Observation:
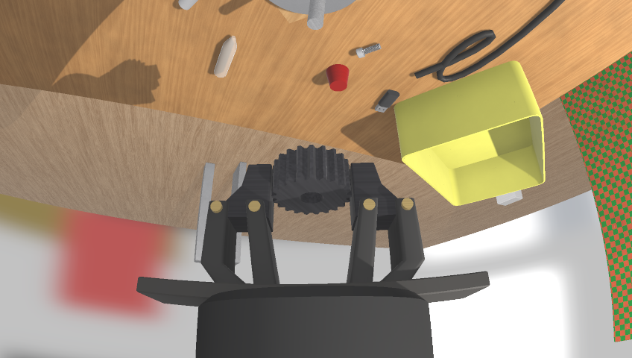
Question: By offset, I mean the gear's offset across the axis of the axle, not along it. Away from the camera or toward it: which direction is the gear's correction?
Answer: Away from the camera.
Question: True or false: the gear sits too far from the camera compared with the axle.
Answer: False
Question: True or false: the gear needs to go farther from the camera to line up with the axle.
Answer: True
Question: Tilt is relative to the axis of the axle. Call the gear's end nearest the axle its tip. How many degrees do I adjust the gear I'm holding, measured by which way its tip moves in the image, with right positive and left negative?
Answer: 4°
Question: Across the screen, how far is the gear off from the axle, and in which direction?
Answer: 4.9 mm to the right
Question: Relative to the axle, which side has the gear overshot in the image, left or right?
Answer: Right
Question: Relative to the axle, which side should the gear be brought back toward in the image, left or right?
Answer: Left
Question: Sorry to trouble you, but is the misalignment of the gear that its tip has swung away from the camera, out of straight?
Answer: Yes
